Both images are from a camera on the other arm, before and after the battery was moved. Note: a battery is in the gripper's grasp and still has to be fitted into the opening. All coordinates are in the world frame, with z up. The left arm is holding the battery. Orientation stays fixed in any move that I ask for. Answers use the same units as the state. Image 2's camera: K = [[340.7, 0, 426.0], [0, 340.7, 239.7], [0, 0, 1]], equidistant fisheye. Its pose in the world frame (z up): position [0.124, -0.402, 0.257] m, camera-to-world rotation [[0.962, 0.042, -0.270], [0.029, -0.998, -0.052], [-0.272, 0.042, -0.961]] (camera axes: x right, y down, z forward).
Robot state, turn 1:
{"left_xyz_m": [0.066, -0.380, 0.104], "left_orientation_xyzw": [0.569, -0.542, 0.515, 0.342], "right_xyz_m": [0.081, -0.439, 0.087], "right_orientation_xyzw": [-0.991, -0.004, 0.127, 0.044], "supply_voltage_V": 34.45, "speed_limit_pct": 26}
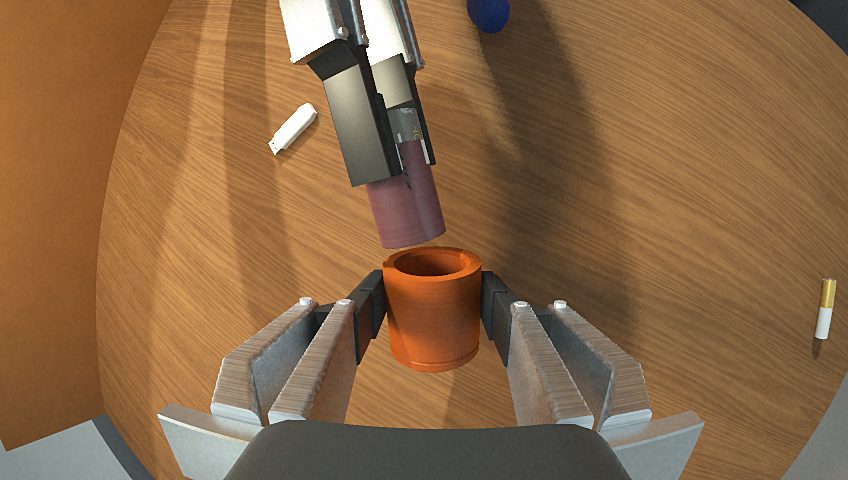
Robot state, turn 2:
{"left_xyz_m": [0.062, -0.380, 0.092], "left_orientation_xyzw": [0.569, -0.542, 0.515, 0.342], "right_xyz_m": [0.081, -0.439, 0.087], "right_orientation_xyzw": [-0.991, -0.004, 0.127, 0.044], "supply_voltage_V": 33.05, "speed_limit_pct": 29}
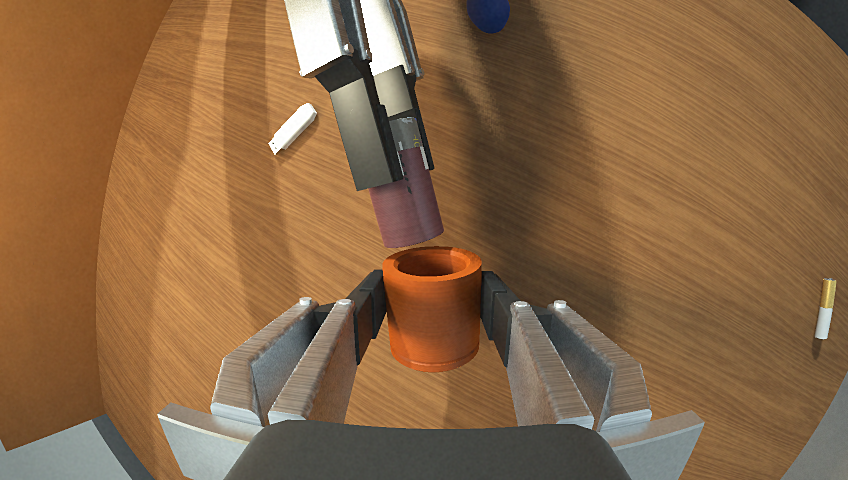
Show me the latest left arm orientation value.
[0.569, -0.542, 0.515, 0.342]
